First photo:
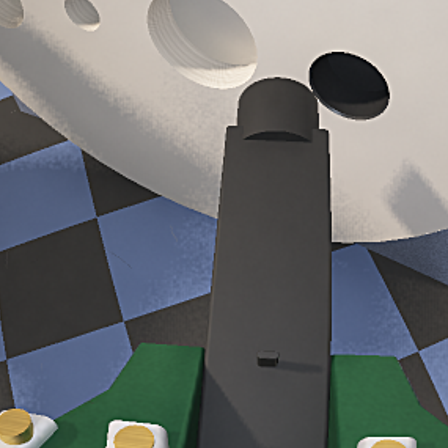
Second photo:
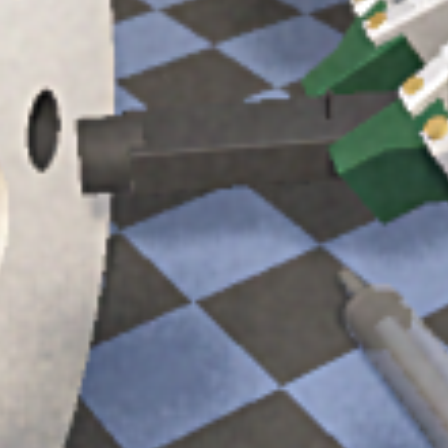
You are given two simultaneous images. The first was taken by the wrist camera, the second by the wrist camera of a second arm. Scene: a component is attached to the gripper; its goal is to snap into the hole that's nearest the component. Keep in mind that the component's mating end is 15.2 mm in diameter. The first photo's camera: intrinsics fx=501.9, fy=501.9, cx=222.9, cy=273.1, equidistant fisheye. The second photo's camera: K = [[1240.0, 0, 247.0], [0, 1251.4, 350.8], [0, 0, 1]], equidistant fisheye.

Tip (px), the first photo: (278, 103)
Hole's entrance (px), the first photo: (348, 87)
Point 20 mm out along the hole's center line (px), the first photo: (311, 154)
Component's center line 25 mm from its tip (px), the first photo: (274, 218)
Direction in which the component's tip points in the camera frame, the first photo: [0.08, -0.93, 0.37]
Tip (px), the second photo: (78, 157)
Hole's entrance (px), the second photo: (44, 130)
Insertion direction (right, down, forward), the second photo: [-0.97, -0.11, 0.23]
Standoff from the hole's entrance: 11.7 mm
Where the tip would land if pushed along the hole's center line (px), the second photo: (24, 153)
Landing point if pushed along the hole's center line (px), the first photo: (301, 68)
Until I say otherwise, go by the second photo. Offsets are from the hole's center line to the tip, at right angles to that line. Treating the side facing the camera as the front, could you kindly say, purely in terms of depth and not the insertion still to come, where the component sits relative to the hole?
In front of it
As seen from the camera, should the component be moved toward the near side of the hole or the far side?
far
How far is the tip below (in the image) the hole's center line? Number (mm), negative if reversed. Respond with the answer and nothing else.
5.0
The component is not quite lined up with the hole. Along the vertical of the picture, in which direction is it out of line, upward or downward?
Downward
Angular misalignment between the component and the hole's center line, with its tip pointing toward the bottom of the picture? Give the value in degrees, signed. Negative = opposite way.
9
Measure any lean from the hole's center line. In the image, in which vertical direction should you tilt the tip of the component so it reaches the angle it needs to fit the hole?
Up
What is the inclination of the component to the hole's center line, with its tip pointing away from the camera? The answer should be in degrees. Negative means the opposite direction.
-22
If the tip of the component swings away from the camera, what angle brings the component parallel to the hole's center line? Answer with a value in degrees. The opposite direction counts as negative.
22
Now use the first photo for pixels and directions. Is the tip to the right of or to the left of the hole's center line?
Left
